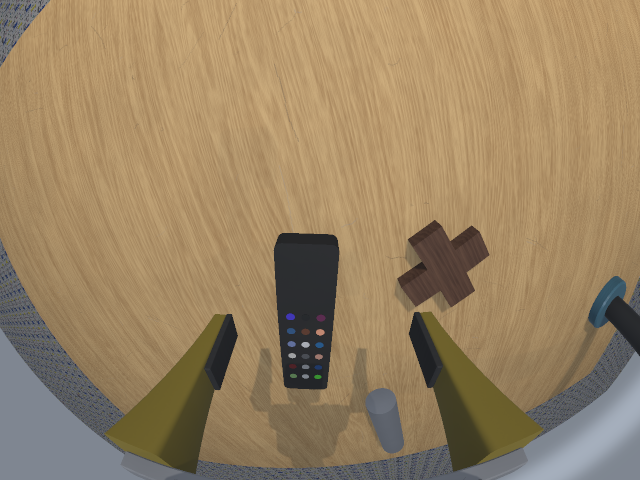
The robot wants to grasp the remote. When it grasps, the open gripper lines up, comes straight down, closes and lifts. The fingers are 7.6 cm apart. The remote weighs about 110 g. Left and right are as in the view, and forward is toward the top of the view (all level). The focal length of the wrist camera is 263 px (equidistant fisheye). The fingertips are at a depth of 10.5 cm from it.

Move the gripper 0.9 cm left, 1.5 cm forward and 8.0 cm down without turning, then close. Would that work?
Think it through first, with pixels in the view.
Open fingertips: [252, 224] and [365, 222]
Their height above the table: 1.4 cm
Way in: clear.
Between the pads: nothing. They close 0.6 cm to the side of it.
Answer: No.

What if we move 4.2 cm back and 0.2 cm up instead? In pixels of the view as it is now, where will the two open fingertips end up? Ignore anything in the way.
[250, 383] and [394, 382]

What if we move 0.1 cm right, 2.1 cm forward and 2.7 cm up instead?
[205, 333] and [449, 329]

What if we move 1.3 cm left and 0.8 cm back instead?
[212, 335] and [379, 338]

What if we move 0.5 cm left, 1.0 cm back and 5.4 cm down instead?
[253, 278] and [376, 277]
